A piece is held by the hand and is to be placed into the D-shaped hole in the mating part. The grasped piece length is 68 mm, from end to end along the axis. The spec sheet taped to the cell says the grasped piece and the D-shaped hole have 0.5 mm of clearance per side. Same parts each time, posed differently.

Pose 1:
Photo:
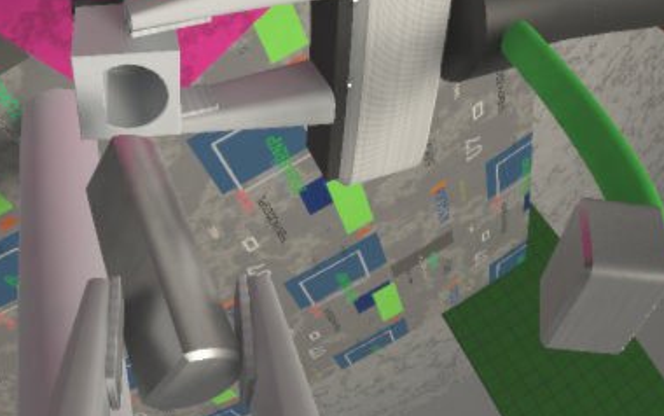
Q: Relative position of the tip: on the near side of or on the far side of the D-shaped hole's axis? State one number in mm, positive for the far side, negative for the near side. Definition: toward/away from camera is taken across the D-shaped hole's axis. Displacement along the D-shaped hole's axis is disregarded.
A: 1.5
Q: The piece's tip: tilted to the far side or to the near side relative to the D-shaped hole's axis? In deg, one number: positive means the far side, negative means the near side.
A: 1
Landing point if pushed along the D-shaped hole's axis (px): (118, 102)

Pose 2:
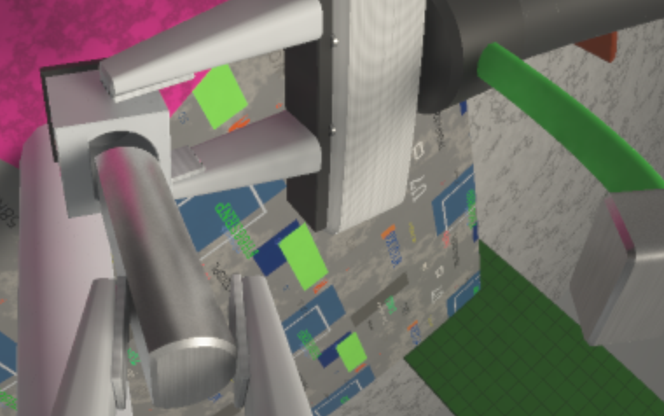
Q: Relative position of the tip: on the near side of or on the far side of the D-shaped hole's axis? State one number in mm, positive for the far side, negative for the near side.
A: -0.4
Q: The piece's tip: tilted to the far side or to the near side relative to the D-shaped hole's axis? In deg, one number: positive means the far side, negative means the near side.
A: 0
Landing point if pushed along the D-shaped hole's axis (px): (116, 166)

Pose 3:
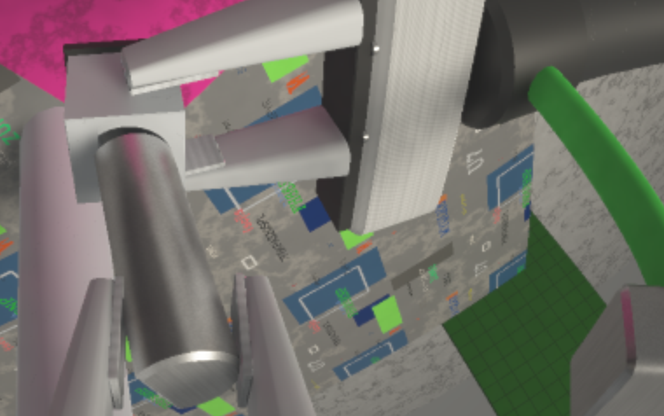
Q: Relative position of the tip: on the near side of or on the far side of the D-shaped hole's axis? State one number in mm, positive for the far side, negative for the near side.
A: -2.0
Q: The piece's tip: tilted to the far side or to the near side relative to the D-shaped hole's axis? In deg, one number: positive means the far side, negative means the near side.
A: 1
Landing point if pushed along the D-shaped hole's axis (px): (130, 155)
